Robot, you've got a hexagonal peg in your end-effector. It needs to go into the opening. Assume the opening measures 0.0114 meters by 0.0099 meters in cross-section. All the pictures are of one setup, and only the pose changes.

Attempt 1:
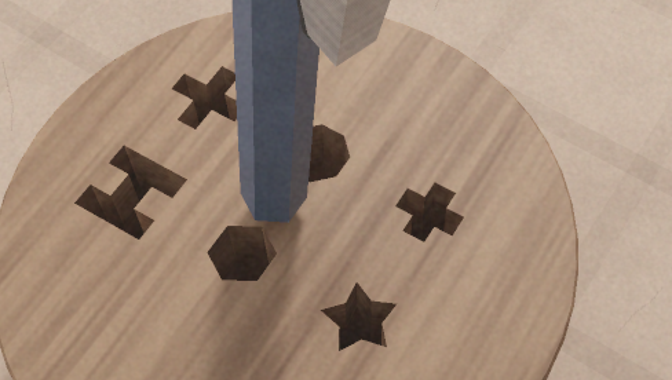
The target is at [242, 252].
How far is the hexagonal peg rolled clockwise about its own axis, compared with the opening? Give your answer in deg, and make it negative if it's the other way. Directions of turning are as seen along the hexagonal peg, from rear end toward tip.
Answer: 0
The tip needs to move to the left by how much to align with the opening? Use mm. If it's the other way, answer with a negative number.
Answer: 7
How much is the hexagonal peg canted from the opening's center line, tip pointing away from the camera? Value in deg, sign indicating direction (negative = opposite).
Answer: 4
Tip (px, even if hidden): [273, 197]
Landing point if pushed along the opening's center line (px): [275, 205]
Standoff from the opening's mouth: 3 mm

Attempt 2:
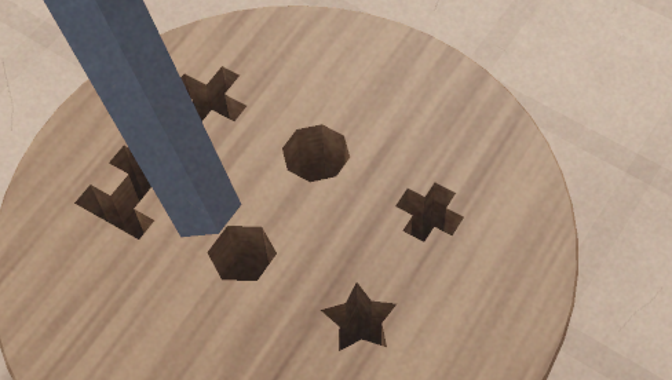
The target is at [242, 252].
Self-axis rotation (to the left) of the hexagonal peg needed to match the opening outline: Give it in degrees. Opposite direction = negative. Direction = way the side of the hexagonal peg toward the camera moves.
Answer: 0
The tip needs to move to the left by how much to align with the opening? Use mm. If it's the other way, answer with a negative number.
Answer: -4
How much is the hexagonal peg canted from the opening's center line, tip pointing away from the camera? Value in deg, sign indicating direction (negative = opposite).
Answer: -12
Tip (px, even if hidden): [205, 210]
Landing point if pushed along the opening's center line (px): [225, 282]
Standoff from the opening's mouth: 24 mm

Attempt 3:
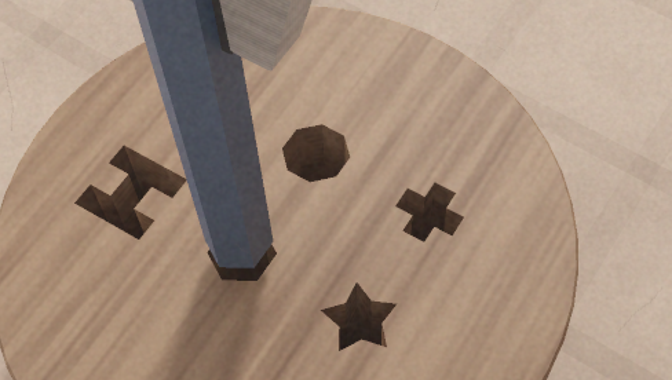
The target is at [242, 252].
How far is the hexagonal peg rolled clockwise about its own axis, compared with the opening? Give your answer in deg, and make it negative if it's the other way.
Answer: 0
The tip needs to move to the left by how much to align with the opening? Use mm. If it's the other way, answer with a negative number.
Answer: 0
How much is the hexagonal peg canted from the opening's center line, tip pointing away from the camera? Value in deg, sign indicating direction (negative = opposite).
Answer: 0
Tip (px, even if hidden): [239, 242]
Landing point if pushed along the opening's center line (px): [242, 252]
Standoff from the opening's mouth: 4 mm

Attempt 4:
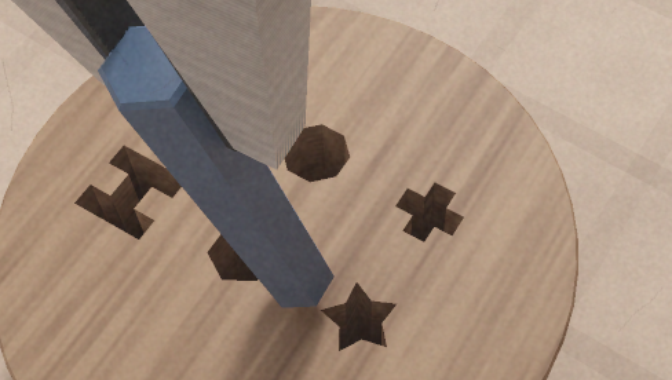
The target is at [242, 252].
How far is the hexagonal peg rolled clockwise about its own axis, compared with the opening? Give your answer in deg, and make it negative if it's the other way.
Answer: 0
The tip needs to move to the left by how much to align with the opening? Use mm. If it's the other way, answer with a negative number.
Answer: 8
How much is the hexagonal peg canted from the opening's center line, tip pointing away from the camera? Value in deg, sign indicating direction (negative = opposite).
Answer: 4
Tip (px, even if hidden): [300, 279]
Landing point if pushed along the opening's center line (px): [302, 289]
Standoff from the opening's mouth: 4 mm

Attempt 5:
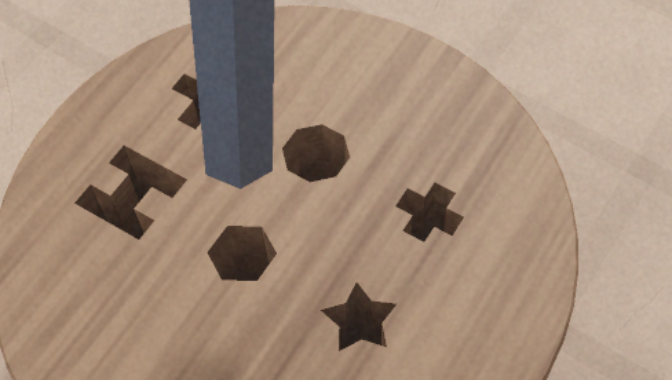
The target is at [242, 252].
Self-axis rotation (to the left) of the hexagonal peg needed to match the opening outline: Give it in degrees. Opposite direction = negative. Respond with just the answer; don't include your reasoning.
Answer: -22
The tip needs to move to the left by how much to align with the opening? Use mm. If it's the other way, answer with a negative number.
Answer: 3
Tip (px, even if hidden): [238, 158]
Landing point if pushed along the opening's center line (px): [254, 236]
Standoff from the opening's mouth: 24 mm

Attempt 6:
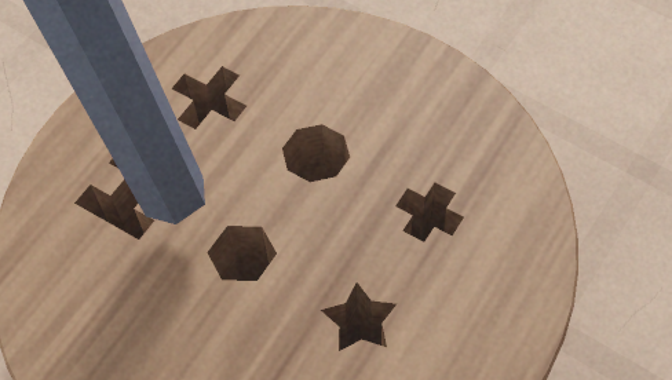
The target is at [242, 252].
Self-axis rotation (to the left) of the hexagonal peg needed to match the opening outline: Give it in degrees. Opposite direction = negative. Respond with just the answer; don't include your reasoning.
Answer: -20
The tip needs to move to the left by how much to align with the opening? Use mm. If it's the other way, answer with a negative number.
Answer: -8
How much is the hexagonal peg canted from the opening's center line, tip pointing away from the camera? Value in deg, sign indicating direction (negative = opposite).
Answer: -8
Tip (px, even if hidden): [175, 198]
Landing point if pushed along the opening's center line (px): [184, 225]
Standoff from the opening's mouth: 9 mm

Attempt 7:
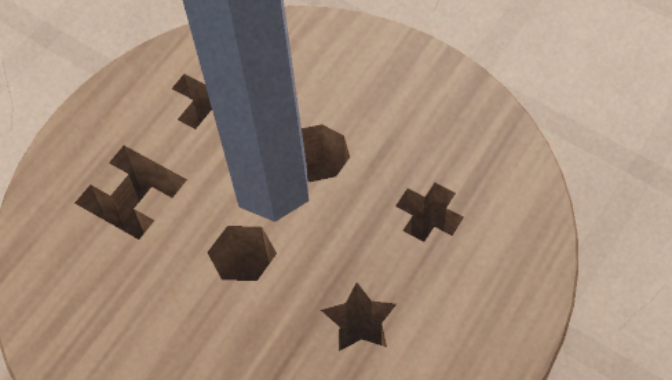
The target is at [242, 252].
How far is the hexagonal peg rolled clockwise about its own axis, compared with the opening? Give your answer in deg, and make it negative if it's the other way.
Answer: 24
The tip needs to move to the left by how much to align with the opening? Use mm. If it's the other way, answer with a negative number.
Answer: 6
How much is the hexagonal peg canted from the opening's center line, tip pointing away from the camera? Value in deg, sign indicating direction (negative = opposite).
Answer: 1
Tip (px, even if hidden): [273, 188]
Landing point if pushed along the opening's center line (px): [287, 278]
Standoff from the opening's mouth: 29 mm
